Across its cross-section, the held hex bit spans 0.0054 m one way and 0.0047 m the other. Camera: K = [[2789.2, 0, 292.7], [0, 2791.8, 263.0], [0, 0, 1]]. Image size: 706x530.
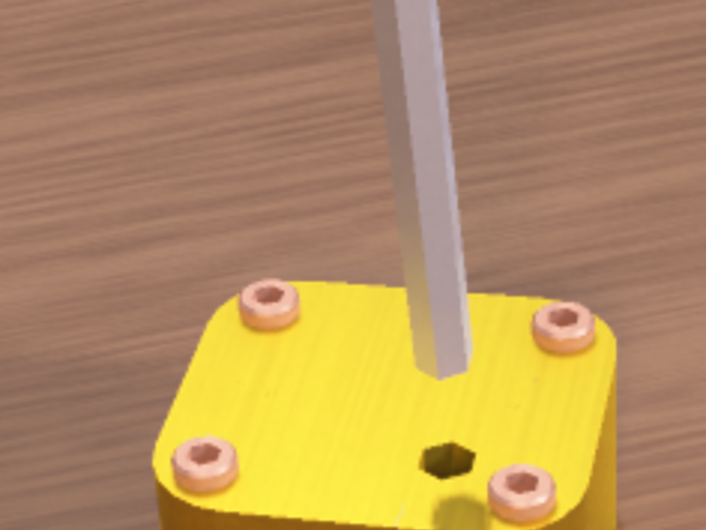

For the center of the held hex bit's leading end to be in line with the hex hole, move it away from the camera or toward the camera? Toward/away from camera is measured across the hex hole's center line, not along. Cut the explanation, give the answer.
toward
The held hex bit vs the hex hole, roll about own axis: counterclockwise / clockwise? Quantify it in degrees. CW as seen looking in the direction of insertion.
0 deg
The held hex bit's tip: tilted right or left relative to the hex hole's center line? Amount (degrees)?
3 deg right
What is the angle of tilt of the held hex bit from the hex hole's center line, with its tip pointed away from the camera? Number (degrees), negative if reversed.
7
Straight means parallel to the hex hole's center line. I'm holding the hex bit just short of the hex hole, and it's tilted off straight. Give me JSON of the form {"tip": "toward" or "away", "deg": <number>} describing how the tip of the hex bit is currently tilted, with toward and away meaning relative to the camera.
{"tip": "away", "deg": 7}
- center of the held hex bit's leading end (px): (444, 362)
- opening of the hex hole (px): (447, 460)
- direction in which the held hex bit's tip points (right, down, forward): [0.12, 0.75, 0.65]
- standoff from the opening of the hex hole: 10.3 mm
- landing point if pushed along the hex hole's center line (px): (448, 454)
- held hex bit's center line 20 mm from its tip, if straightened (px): (436, 170)
